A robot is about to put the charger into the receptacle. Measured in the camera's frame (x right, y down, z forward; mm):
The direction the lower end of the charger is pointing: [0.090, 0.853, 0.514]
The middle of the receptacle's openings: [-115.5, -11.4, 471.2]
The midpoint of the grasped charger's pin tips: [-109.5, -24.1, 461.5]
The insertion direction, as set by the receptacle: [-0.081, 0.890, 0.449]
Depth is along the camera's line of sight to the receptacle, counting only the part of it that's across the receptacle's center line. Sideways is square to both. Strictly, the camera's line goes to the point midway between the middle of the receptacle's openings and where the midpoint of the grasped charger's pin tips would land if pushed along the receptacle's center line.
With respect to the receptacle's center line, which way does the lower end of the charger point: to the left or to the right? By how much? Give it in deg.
Right, 10°
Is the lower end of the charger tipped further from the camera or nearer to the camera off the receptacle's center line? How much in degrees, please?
Further, 2°
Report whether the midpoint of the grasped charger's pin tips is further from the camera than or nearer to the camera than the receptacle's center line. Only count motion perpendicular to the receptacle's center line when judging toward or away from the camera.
Nearer
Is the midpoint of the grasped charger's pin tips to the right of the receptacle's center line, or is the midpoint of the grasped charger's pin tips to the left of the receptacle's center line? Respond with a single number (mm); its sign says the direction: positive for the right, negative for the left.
4.0
